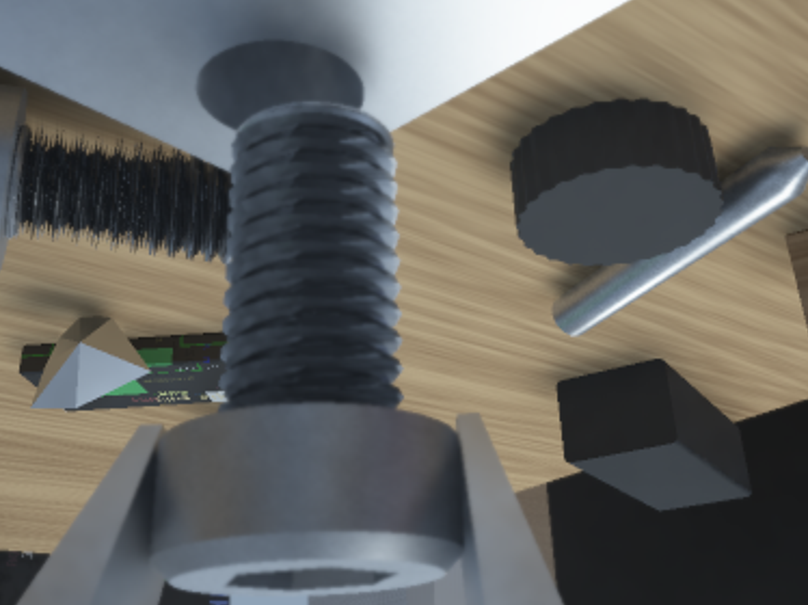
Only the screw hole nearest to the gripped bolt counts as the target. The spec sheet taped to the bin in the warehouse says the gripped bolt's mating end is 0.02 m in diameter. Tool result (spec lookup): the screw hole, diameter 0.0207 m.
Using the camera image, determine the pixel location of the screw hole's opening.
(281, 93)
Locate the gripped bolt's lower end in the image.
(314, 142)
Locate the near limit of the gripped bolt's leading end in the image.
(317, 100)
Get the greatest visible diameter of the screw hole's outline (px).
169
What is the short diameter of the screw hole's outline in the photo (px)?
99
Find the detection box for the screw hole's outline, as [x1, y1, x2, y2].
[195, 40, 363, 139]
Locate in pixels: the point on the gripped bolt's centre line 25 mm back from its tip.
(312, 335)
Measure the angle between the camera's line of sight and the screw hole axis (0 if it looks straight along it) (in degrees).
54
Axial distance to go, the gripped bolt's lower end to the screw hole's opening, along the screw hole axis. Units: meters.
0.0066 m
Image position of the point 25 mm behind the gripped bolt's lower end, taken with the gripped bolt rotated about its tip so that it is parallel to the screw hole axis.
(312, 332)
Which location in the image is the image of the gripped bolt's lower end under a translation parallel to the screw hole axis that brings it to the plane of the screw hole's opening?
(315, 98)
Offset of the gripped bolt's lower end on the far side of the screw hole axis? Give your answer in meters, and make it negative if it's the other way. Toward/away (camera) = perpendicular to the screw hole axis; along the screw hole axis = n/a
0.0006
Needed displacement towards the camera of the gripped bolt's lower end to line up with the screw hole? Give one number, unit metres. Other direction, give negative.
0.0006
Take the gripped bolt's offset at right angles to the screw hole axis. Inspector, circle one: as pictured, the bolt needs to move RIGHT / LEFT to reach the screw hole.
Left
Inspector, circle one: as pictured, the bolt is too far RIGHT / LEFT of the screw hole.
Right
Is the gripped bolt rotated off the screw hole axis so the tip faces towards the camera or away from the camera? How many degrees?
2° towards
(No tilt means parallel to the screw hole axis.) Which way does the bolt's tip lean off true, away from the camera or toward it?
Toward
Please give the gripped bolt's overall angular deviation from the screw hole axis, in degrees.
2
